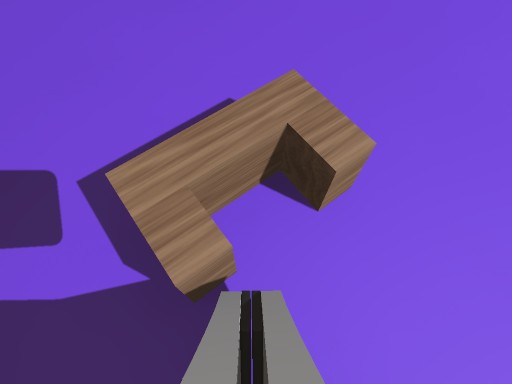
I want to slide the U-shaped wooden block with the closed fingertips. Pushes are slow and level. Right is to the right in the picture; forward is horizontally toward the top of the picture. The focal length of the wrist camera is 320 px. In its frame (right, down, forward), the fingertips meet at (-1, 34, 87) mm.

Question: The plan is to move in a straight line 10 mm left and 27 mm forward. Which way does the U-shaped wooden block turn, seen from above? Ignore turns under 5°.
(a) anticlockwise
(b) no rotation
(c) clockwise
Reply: c
